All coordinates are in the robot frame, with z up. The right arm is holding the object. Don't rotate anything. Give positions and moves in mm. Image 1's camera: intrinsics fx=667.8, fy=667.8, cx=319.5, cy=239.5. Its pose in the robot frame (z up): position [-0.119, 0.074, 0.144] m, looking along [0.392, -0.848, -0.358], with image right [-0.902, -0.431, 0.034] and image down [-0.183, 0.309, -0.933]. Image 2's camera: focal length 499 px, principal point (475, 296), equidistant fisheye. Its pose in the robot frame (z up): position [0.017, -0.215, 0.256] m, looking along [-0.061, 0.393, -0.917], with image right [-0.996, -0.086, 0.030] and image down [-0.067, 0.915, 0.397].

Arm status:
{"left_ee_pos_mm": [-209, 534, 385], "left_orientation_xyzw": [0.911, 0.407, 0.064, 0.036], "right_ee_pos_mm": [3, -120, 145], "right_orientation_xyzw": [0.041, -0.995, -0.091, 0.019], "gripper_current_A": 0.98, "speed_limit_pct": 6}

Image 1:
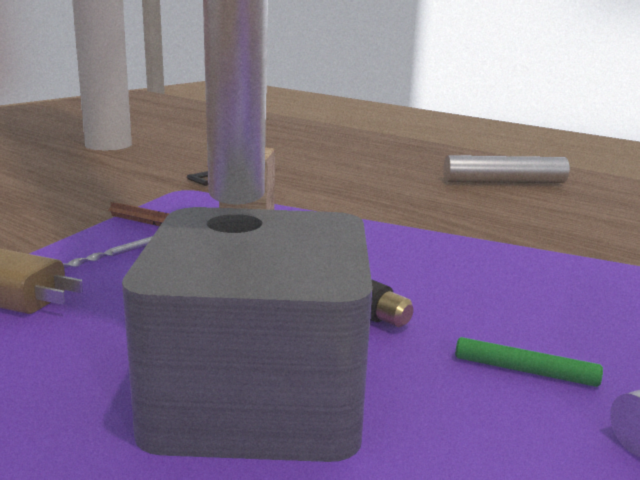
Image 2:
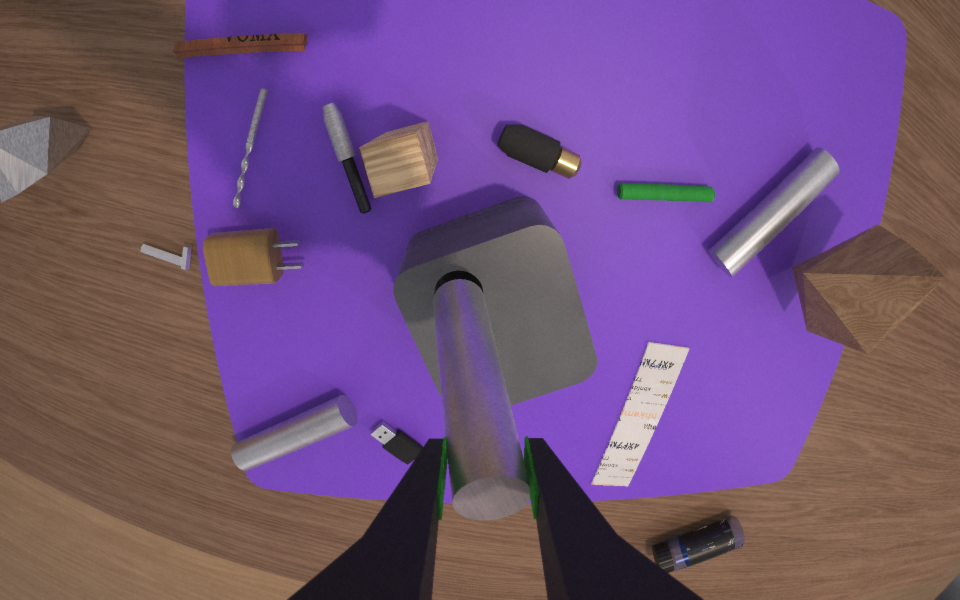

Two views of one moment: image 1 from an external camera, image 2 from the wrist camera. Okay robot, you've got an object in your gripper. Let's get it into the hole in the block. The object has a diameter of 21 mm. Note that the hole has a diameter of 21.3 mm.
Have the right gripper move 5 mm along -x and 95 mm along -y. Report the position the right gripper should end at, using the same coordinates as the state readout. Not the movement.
[-2, -215, 145]
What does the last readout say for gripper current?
0.98 A
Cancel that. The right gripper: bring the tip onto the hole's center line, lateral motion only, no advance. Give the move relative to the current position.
[0, 2, 0]
